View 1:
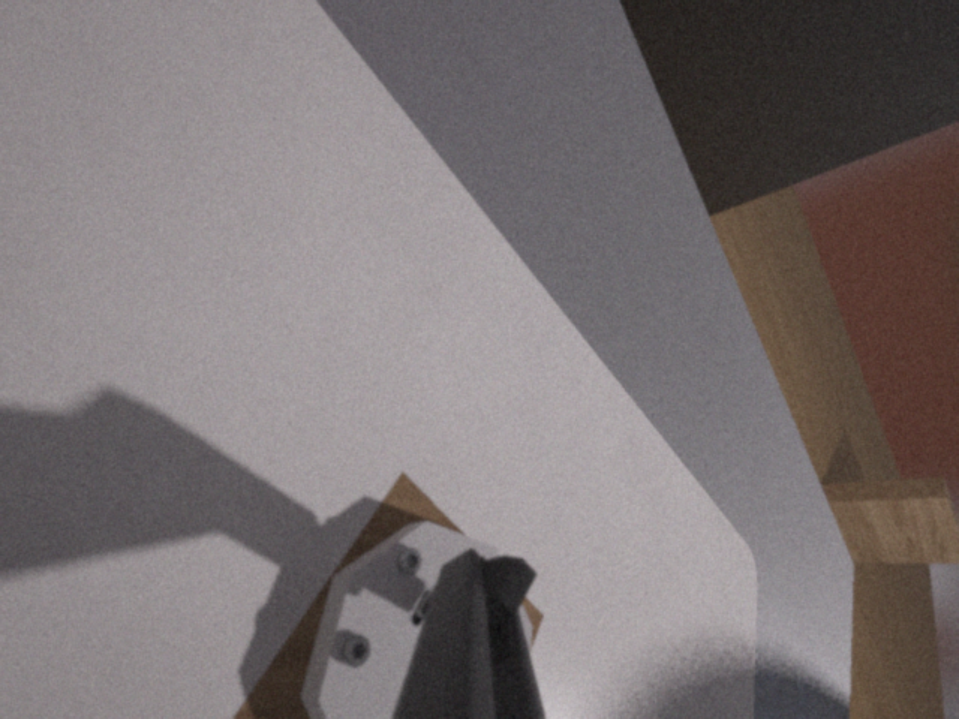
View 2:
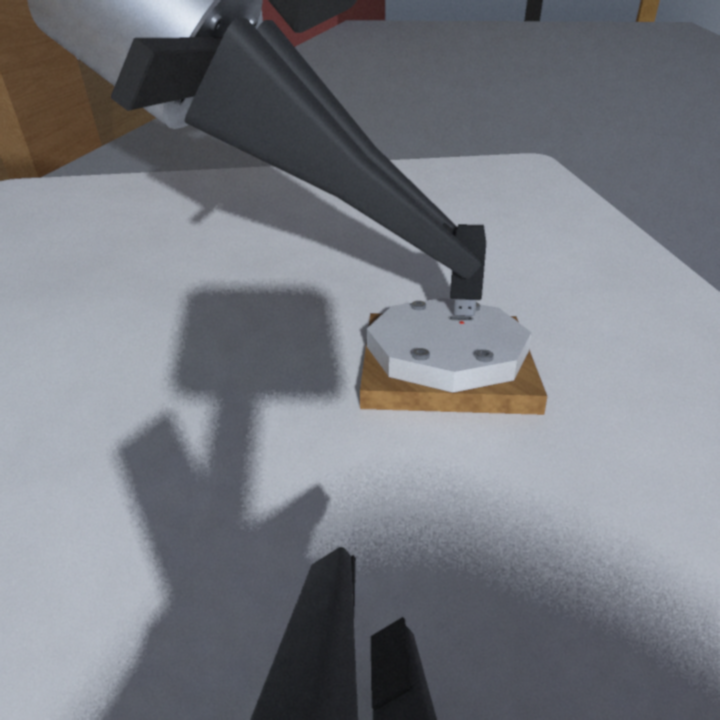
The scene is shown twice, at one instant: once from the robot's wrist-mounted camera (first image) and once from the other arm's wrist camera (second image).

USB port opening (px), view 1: [422, 607]
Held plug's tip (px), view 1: [427, 600]
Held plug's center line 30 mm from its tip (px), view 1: [503, 587]
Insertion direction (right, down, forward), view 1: [-0.66, 0.30, 0.69]
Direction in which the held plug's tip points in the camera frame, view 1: [-0.57, 0.40, 0.72]
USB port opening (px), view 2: [460, 318]
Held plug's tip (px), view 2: [464, 314]
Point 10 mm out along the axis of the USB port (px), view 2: [462, 294]
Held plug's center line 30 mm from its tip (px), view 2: [470, 238]
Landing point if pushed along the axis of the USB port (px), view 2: [464, 317]
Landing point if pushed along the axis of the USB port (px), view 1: [424, 600]
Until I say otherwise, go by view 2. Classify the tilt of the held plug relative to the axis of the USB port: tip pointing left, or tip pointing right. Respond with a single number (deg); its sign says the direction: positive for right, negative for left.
1
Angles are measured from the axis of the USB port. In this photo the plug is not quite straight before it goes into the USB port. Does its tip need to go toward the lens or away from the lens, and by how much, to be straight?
Away from the lens, 8°
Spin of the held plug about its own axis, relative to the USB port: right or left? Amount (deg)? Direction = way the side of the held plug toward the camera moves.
Left, 6 degrees
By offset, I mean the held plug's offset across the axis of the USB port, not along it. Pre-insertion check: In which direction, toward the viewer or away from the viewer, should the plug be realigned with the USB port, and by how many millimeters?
Toward the viewer, 0.7 mm
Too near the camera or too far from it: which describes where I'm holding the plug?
Too far from it.
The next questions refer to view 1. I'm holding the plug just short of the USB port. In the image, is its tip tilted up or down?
Down
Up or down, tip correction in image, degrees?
Up 4°
